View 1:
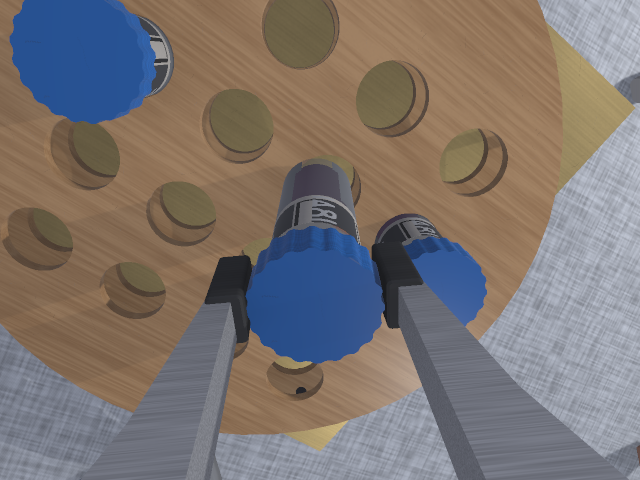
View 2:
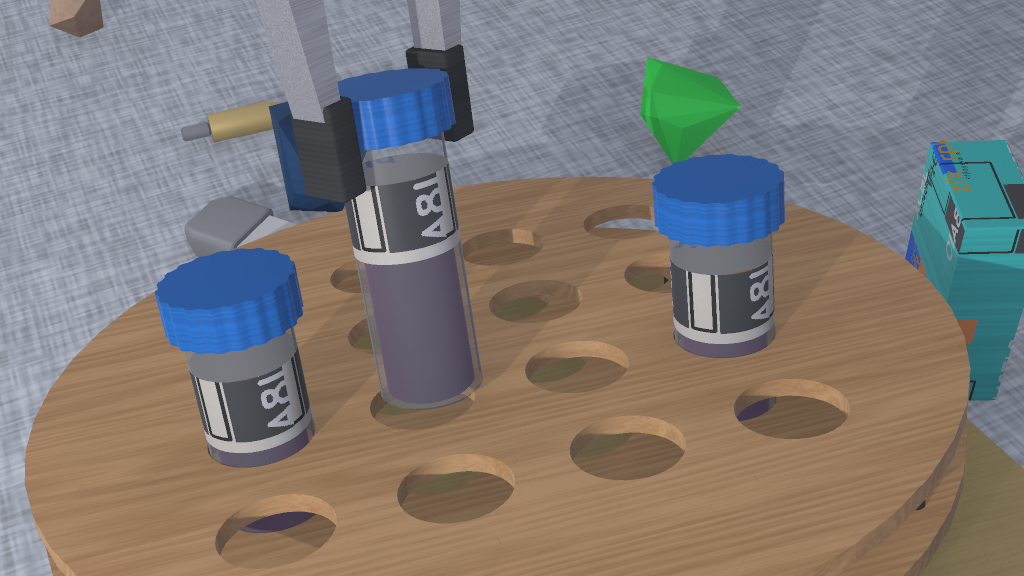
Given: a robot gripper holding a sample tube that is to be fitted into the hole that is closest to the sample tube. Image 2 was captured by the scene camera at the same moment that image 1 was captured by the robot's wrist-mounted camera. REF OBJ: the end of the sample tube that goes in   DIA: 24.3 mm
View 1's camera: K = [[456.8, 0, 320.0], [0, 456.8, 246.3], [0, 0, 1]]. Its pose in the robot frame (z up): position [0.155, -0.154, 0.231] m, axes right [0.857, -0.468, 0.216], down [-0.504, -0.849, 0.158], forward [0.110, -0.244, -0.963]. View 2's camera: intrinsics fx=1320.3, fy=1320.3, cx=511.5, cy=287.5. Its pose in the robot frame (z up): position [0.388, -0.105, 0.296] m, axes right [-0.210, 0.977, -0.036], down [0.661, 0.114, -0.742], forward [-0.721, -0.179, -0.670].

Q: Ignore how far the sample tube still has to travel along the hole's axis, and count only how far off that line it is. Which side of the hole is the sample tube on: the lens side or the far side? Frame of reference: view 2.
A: the far side
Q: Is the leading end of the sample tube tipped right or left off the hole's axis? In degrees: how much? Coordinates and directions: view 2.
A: Right, 1°
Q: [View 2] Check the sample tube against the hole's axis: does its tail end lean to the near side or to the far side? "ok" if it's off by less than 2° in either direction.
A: Far side
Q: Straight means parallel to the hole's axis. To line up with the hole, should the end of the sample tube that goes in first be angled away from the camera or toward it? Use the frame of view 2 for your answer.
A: away
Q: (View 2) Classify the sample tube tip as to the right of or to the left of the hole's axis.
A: Right
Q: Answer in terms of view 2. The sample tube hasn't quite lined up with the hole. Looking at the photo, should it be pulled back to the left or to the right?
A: It should be pulled back to the left.
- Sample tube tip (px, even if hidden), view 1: (316, 190)
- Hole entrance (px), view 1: (326, 189)
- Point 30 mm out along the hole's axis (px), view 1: (333, 216)
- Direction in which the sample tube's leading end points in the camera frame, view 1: [0.00, -0.46, 0.89]
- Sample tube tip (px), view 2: (432, 389)
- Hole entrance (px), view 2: (422, 400)
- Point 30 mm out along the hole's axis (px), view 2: (404, 287)
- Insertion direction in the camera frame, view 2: [0.11, 0.89, 0.44]
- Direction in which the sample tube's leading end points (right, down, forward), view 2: [0.14, 0.93, 0.35]
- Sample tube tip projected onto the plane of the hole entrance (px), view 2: (433, 393)
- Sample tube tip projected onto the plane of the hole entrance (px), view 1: (316, 189)
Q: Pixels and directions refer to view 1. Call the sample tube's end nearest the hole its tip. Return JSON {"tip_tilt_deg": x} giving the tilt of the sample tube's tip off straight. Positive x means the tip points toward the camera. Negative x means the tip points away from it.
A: {"tip_tilt_deg": 4}
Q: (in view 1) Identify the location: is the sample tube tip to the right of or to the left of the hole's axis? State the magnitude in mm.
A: Left, 3.6 mm
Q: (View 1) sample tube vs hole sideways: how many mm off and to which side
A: 3.6 mm, left
